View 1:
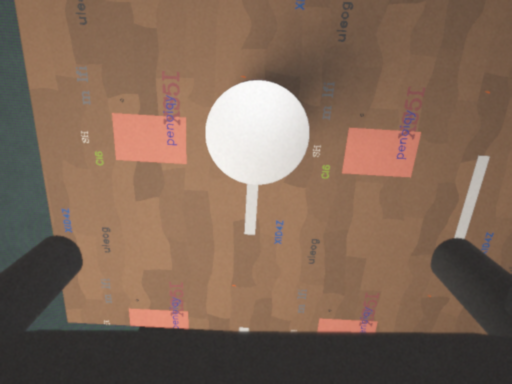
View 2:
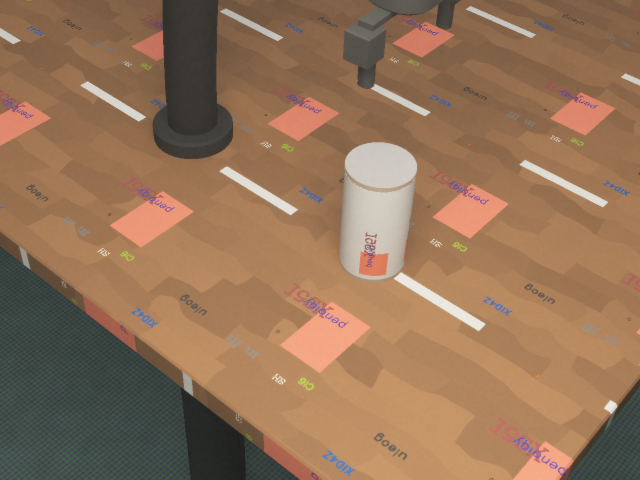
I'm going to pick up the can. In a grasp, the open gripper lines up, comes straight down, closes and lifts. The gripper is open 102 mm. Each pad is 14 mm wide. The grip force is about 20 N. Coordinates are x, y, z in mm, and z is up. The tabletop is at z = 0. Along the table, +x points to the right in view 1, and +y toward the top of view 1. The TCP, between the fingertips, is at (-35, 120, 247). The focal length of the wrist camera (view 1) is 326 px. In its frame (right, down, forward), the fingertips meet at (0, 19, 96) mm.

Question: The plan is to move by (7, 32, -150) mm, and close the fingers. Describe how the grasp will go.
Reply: It's held firmly, and lifts cleanly.

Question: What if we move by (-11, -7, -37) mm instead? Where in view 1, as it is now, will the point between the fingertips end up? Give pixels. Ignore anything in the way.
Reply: (228, 223)

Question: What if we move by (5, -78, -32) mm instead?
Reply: (268, 366)

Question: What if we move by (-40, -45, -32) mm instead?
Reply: (165, 307)

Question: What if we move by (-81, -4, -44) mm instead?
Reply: (67, 210)

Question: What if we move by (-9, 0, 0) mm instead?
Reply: (224, 256)

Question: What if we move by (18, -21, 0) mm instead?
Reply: (315, 314)
